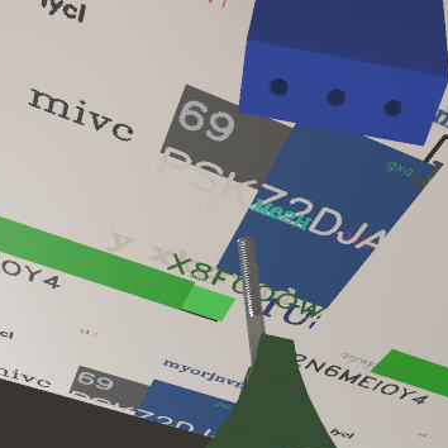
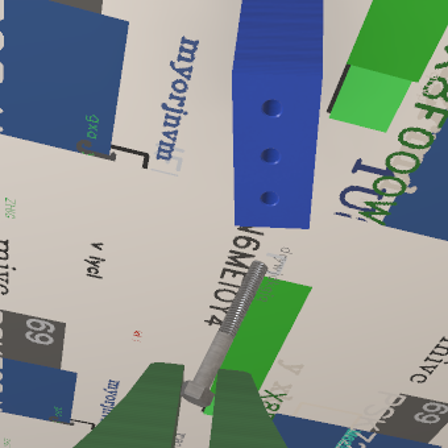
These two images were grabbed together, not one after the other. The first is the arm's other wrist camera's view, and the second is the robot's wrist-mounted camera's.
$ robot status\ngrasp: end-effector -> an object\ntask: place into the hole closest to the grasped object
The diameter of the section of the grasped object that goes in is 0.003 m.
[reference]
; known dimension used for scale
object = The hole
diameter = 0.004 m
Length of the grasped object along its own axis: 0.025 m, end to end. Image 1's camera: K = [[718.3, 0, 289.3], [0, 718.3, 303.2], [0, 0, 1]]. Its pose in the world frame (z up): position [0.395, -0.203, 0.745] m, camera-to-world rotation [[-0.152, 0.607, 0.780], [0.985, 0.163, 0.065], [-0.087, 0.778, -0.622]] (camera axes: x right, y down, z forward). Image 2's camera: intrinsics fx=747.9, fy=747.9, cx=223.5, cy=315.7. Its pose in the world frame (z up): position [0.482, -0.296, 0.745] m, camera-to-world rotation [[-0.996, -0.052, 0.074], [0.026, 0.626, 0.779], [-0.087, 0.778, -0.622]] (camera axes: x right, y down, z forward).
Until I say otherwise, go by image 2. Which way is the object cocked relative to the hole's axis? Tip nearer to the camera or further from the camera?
Nearer
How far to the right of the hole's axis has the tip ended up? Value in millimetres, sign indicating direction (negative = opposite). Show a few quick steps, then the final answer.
Tip at (260, 265), hole at (272, 108)
Gap along the axis ≈ 44.7 mm
Pushed straight in, it lands at (272, 102)
Its miss has a component of 0.1 px to the right
Scale that way ≈ 4.92 px/mm
Offset = 0.1 / 4.92 = 0.0 mm
Answer: 0.0
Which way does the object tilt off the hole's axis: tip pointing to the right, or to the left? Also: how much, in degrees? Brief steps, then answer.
Tip at (260, 265)
20 mm back along its center line: (208, 370)
If it were straight, that would be at (252, 363)
The difference has a component of 44.7 px to the left
At about 6.54 px/mm, that's 44.7 / 6.54 = 6.8 mm
Its rear end leans asin(6.8 / 20) = 20° that way, so its tip points to the right
Answer: Right, 20°
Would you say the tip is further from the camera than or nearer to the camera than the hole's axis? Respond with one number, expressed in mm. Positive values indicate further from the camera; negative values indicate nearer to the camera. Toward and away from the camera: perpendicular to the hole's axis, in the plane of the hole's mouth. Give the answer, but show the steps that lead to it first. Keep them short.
Image 2: tip at (260, 265), hole at (272, 108)
Image 1: tip at (245, 240), hole at (279, 87)
Let g be the gap along the axis, d the offset away from image 2's camera, and s the offset to the right in image 2
s ≈ 0.0 mm
In image 2 it looks 25.0 mm out along the axis: 0.58 g + 0.81 d = 25.0
In image 1 it looks -1.4 mm across the axis (right is positive): 1.0 d + 0.04 s = -1.4
Solving: g = 45.1 mm, d = -1.4 mm
Answer: -1.4
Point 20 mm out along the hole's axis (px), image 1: (268, 149)
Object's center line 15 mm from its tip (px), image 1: (255, 324)
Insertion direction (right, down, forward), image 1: [0.09, -0.78, 0.62]
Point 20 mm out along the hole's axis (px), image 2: (267, 173)
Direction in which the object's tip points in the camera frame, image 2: [0.42, -0.84, 0.33]
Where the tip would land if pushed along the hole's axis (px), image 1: (272, 86)
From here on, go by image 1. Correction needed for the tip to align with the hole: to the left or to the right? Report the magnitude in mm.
Right, 1.4 mm
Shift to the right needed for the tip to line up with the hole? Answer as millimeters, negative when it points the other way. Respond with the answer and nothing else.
+1.4
